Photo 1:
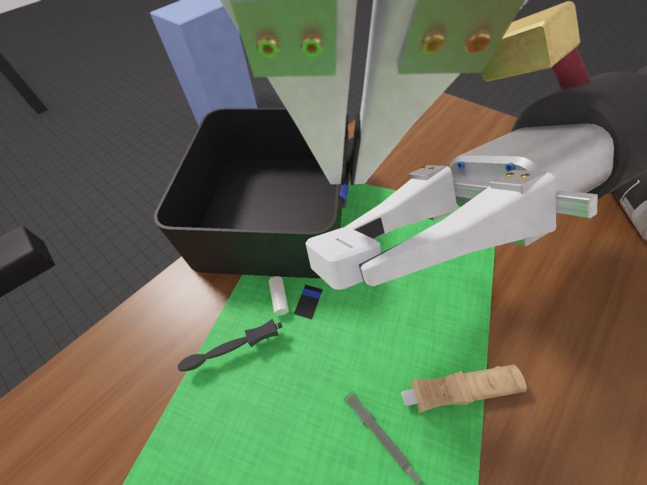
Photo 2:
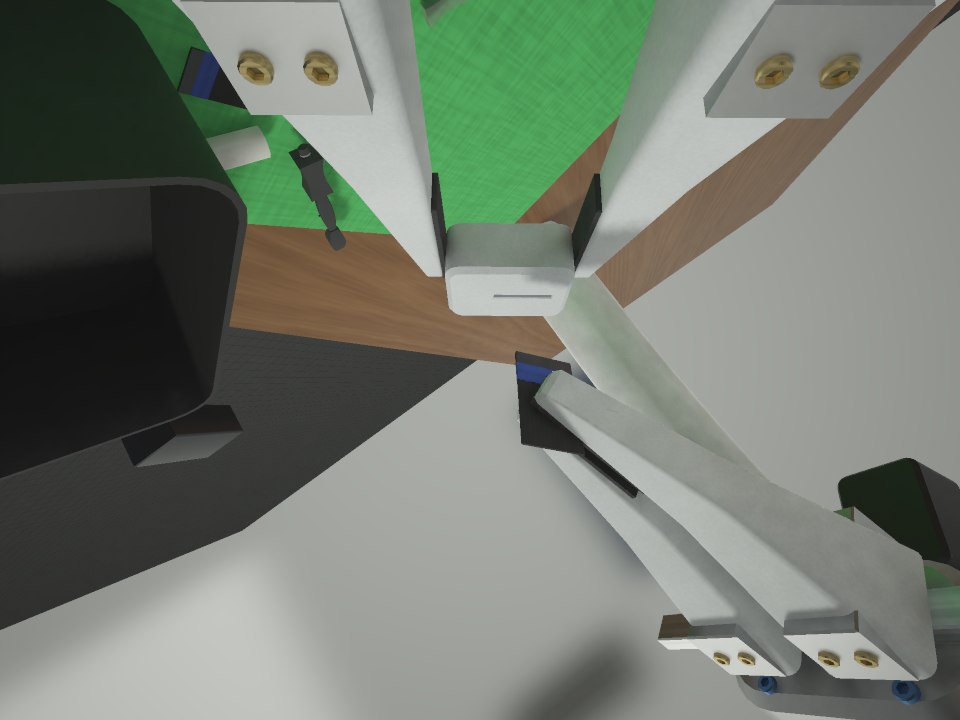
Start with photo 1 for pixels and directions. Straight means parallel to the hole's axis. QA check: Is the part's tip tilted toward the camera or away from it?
The tip is tilted 7° toward the camera.

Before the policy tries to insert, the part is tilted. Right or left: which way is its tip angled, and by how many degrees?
Left, 18 degrees

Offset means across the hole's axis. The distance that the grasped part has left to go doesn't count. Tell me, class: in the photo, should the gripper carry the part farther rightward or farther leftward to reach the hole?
It should carry it farther leftward.

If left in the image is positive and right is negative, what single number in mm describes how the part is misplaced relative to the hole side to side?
-1.9 mm

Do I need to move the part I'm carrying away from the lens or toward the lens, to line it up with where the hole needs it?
I need to move it away from the lens.

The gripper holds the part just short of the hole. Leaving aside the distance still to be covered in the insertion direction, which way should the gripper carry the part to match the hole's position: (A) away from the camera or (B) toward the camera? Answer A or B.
A
